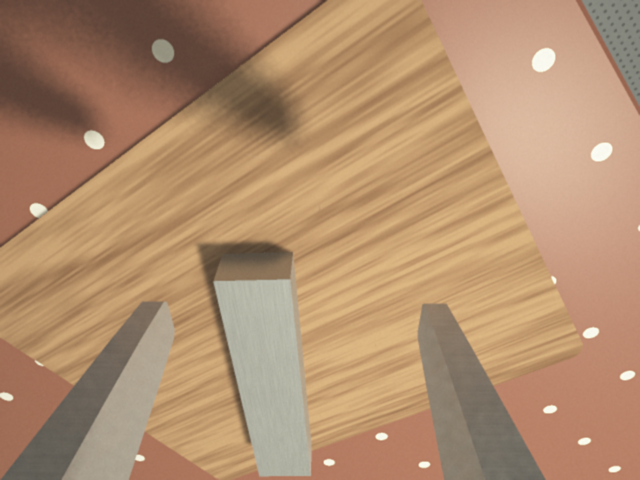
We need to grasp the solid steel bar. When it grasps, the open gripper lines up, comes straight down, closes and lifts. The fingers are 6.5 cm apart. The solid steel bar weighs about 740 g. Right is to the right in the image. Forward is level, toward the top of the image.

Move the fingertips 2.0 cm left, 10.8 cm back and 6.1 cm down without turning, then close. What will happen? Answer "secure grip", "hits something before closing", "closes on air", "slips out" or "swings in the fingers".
secure grip
